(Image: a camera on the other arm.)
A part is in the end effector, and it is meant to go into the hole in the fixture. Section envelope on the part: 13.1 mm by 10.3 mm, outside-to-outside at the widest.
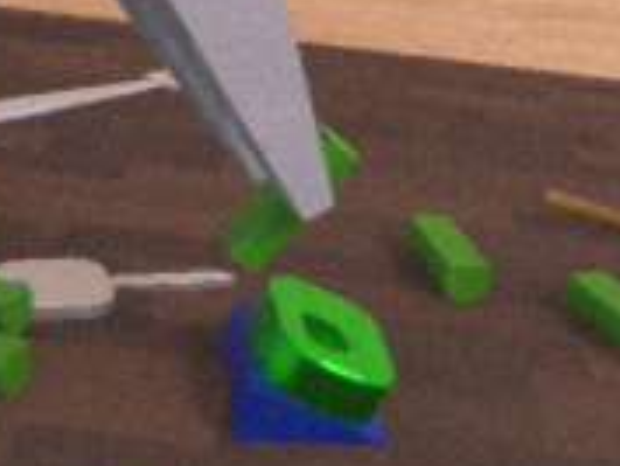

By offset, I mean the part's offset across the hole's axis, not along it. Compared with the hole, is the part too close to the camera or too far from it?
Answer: Too far

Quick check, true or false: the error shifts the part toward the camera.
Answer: False

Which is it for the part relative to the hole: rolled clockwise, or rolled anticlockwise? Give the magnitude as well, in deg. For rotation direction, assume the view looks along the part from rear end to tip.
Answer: Unclear from this view: probably between 2° clockwise and 26° anticlockwise. A closer look or another angle would help.

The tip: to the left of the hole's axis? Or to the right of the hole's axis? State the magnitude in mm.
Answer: 24.8 mm left

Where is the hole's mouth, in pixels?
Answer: [322, 332]

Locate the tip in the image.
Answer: [235, 252]

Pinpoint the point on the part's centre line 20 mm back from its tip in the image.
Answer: [295, 185]

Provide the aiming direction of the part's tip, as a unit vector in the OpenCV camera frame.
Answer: [-0.66, 0.73, 0.17]

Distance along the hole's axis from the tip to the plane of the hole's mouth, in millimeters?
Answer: 2.7 mm

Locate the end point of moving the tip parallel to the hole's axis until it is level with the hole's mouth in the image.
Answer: [230, 262]

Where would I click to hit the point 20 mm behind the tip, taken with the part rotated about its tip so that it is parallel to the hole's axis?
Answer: [277, 175]

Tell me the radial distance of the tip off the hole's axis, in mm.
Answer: 26.7
